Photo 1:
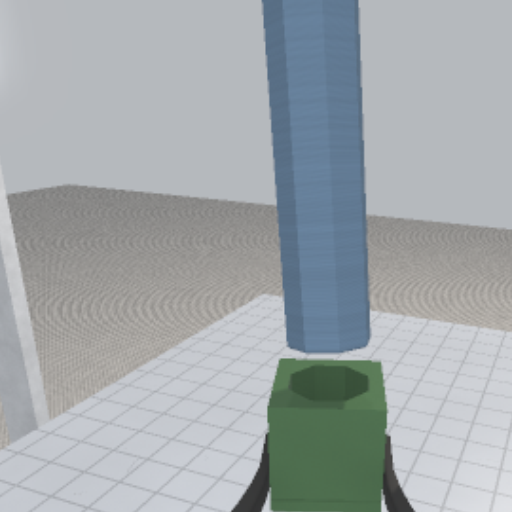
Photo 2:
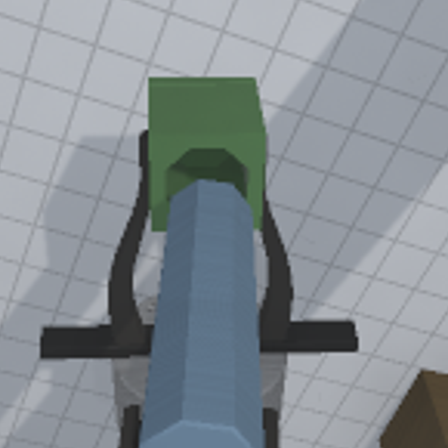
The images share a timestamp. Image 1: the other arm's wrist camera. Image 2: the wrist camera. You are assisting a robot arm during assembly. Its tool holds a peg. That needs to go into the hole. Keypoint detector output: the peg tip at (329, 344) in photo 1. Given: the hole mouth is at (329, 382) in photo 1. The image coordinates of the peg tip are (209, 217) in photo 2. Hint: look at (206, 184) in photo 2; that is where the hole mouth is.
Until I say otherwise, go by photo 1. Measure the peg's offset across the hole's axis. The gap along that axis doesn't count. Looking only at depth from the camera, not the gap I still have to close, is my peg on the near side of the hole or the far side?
It's on the near side.
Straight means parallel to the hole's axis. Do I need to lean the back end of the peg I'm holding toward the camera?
Yes.
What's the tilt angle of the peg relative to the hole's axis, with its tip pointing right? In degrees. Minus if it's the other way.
+4.0
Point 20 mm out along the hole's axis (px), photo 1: (330, 319)
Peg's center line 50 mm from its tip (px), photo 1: (319, 160)
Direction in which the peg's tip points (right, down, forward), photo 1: [0.05, 0.96, 0.26]
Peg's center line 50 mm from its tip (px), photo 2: (205, 307)
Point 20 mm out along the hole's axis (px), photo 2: (210, 223)
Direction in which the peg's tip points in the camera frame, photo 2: [0.02, -0.48, 0.88]
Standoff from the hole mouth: 13 mm
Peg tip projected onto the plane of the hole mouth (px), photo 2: (206, 191)
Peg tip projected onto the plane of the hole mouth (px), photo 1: (328, 385)
